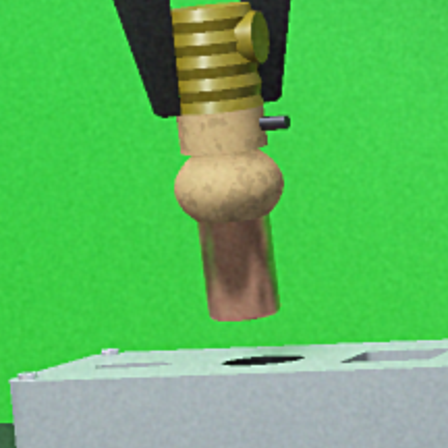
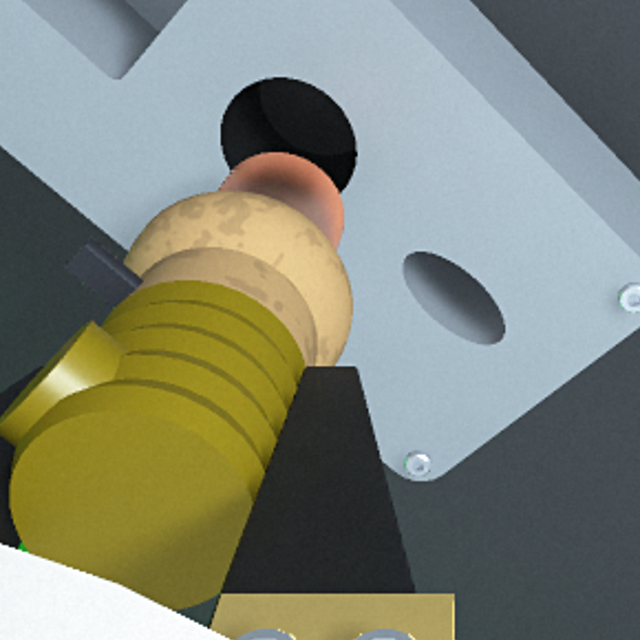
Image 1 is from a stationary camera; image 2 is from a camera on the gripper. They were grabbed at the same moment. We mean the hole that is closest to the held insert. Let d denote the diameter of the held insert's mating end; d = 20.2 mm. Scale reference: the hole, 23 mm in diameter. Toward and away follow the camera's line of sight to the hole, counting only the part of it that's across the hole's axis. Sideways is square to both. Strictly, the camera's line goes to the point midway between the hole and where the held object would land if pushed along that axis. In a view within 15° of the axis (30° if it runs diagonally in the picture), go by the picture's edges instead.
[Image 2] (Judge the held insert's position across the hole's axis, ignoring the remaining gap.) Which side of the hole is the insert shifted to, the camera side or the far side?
The far side, 4.3 mm.

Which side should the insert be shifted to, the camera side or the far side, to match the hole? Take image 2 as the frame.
The camera side, 4.3 mm.

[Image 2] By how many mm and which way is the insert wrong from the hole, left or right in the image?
4.6 mm right

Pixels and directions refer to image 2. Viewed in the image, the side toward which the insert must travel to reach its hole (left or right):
Left

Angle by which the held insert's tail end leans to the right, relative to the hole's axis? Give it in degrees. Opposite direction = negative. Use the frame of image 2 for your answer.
1

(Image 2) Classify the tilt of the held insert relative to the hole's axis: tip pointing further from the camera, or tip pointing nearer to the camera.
Further

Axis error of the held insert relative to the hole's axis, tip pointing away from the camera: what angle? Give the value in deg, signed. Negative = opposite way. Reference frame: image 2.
7

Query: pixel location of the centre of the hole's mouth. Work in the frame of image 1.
[262, 360]

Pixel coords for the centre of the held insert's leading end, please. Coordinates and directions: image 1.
[245, 313]

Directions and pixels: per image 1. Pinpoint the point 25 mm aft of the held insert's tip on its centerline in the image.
[234, 224]

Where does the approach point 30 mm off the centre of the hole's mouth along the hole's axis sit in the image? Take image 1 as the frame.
[254, 251]

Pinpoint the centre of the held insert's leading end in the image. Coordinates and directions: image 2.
[282, 212]

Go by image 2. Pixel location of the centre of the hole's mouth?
[288, 146]

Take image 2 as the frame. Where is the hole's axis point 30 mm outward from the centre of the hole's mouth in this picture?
[239, 222]

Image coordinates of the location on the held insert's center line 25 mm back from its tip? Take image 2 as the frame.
[252, 272]

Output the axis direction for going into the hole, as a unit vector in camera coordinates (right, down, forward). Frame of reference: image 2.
[0.08, -0.55, 0.83]

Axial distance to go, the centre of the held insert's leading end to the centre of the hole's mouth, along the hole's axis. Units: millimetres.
12.8 mm

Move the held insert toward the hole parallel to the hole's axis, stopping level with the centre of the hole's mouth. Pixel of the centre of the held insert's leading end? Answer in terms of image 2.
[300, 181]

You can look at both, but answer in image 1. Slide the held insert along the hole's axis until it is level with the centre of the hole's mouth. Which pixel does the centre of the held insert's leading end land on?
[248, 359]
